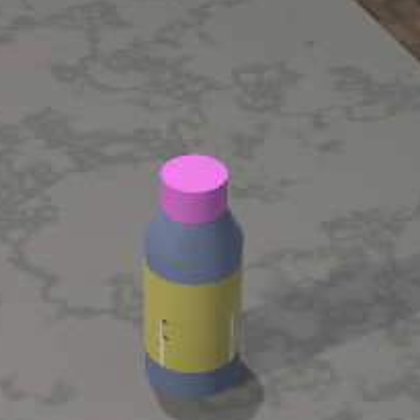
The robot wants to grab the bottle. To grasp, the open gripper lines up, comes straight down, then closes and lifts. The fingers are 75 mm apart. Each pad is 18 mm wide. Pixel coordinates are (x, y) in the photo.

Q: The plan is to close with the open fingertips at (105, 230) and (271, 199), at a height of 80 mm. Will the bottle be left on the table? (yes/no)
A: no
